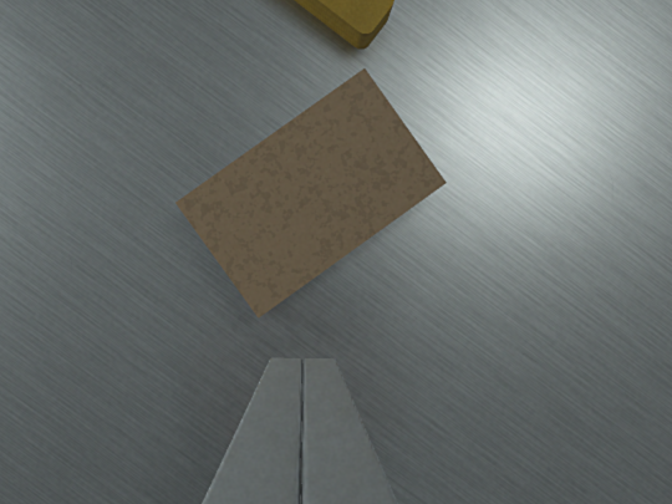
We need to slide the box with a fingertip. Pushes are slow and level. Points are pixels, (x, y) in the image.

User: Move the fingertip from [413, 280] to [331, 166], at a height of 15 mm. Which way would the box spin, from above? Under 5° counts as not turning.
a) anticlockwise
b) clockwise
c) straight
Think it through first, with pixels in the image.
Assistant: In the image, it goes mostly up.
The center of mass is at [311, 196].
The push's line passes right of the center of mass.
Pushing up, right of the center of mass, turns it counterclockwise.
Answer: a
